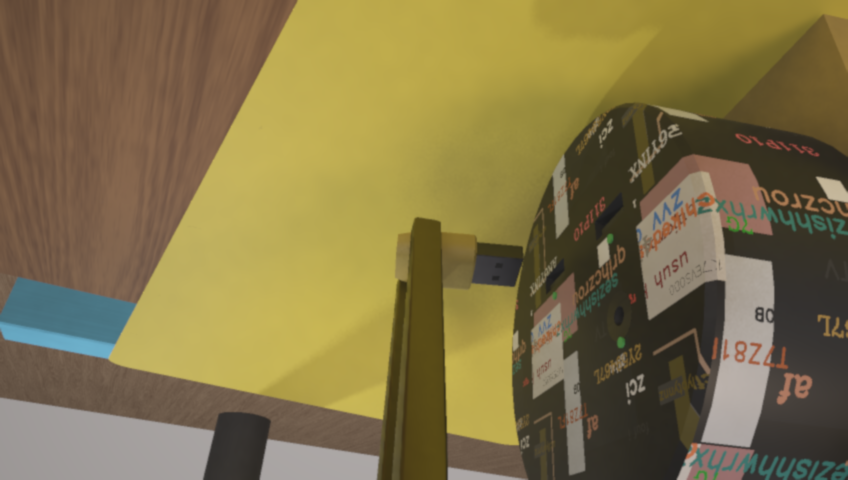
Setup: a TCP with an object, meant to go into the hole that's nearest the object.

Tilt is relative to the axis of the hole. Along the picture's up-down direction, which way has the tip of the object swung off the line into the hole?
Upward
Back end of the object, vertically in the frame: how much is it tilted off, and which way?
3°, down
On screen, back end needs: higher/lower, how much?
Higher, 3°
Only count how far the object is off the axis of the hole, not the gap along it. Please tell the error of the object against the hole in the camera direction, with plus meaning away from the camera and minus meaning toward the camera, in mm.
+3.8 mm
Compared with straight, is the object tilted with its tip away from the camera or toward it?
It's tilted with its tip toward the camera.
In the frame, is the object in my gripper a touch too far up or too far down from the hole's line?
up
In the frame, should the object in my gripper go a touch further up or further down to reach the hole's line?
down
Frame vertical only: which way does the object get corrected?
Toward the bottom
